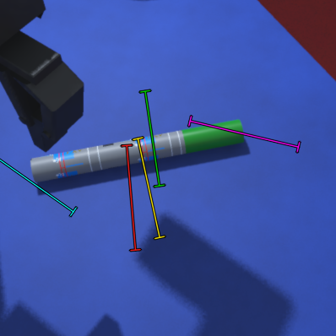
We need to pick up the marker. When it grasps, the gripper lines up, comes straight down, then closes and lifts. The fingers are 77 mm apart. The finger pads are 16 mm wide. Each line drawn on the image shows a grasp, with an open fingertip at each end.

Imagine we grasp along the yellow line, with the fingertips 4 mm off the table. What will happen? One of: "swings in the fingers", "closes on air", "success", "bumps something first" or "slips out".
success
